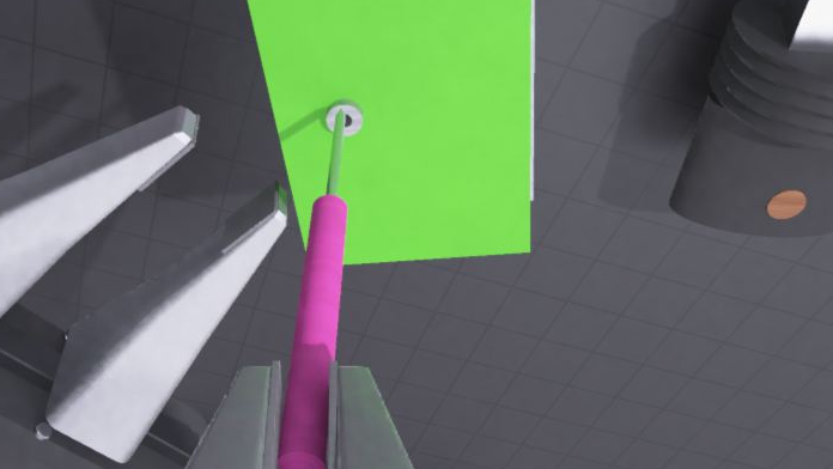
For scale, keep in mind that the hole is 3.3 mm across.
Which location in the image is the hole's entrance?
(344, 120)
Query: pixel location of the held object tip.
(341, 108)
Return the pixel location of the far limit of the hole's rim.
(343, 127)
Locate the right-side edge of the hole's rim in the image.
(352, 121)
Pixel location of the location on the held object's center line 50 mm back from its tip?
(322, 273)
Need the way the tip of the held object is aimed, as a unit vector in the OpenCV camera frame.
[0.05, -0.66, 0.75]
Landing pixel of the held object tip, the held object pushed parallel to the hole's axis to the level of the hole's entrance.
(341, 104)
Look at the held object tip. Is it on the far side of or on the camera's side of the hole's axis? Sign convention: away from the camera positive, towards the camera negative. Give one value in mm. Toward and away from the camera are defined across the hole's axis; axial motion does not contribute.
-4
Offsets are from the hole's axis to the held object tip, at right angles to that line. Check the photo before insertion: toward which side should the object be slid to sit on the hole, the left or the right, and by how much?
The right, 1 mm
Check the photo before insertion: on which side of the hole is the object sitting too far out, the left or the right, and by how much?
The left, 1 mm
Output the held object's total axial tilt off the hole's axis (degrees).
0.0°
